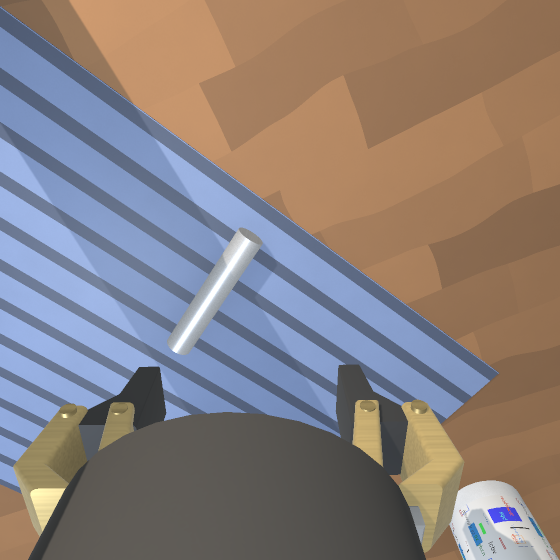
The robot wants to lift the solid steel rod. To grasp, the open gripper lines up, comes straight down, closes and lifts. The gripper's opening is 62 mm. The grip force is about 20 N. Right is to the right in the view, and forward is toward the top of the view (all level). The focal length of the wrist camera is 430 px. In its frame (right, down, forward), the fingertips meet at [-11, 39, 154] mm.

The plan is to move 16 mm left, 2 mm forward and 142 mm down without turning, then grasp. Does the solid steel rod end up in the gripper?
Yes.

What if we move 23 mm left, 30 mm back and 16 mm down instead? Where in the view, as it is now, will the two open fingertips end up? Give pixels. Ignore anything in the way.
[125, 425] and [273, 423]

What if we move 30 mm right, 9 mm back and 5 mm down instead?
[248, 401] and [412, 399]

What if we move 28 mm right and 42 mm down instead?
[247, 330] and [386, 328]

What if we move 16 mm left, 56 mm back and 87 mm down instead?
[180, 373] and [285, 372]

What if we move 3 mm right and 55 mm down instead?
[198, 316] and [328, 315]

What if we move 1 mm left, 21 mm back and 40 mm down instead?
[187, 372] and [321, 370]

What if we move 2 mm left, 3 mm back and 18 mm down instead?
[170, 368] and [326, 367]

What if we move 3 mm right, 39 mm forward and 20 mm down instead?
[173, 269] and [344, 267]
